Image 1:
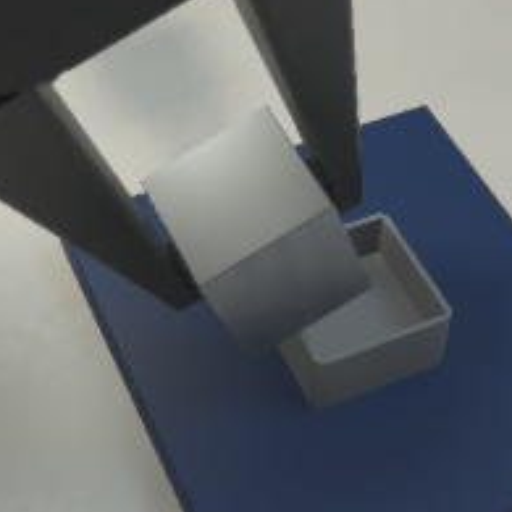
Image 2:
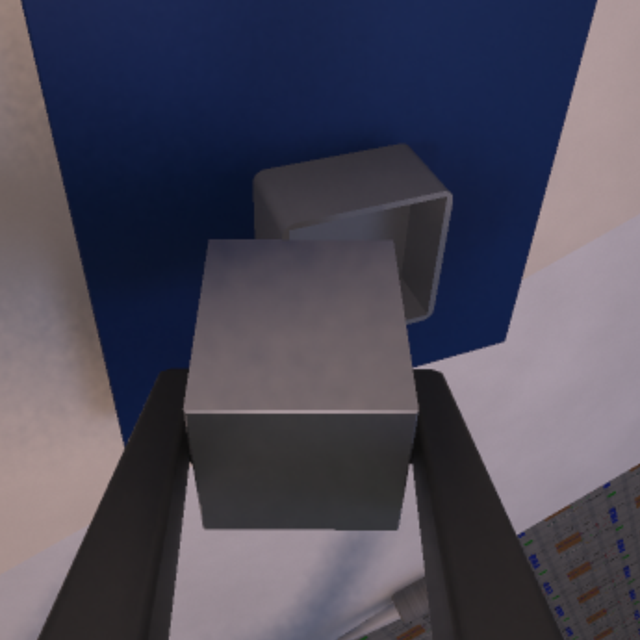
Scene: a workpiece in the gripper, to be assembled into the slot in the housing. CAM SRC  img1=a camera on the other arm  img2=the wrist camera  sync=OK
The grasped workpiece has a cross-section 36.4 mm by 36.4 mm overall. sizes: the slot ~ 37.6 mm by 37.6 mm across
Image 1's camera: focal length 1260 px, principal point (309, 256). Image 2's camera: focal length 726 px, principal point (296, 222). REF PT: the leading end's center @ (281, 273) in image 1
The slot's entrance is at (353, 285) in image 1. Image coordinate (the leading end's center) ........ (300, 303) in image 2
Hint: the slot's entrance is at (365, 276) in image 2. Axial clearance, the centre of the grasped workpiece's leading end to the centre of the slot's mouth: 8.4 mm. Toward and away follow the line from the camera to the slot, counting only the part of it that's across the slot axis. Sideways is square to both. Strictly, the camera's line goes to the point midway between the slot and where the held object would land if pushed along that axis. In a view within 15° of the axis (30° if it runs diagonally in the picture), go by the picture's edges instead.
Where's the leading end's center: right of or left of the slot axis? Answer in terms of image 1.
Left

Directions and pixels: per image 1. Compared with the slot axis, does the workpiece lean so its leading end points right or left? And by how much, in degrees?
Right, 17°

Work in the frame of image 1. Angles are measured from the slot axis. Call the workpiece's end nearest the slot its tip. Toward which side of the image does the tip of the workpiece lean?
Right

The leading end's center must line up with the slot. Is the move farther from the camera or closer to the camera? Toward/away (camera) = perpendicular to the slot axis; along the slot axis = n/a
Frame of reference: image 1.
Farther

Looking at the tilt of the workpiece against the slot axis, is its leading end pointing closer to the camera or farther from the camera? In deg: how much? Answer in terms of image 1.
Farther, 11°

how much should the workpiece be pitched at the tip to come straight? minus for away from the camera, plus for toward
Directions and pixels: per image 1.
+11°

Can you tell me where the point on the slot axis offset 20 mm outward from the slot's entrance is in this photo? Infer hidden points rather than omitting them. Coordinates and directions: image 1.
(358, 237)

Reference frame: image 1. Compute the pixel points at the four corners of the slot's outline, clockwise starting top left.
(261, 257), (382, 217), (447, 313), (321, 360)

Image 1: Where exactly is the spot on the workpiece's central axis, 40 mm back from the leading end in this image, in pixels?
(234, 195)

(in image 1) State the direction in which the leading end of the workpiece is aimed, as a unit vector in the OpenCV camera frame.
[0.26, 0.48, 0.84]

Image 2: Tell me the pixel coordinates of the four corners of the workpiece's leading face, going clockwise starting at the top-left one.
(211, 239), (390, 240), (378, 357), (223, 357)

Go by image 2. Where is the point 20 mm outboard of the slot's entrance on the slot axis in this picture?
(403, 336)

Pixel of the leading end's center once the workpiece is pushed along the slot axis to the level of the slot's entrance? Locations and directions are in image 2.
(288, 278)

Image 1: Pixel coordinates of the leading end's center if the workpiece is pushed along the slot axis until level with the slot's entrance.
(281, 293)

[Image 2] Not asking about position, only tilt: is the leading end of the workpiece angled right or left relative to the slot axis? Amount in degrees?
Right, 19°
